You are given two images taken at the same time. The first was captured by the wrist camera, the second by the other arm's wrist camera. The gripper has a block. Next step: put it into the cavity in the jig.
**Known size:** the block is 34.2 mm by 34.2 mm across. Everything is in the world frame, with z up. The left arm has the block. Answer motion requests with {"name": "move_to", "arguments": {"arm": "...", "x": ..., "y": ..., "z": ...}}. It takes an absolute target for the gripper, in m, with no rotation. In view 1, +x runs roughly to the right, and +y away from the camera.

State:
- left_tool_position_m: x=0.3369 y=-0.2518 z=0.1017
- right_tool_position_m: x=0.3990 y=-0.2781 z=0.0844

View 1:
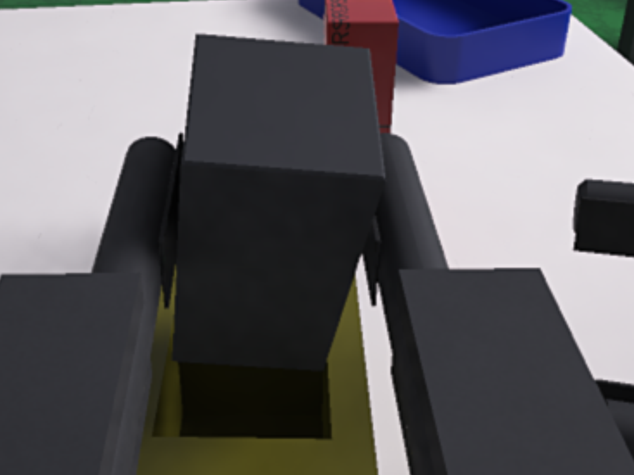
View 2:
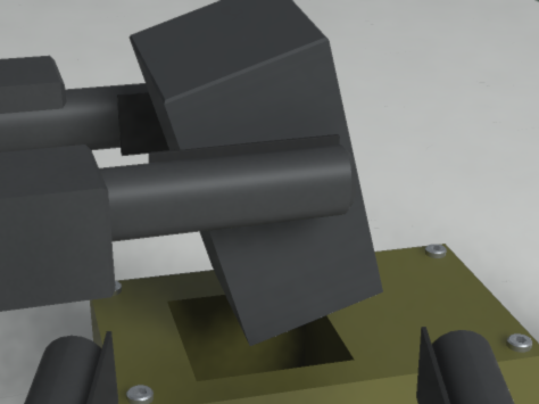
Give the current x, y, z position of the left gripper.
x=0.3369 y=-0.2518 z=0.1017
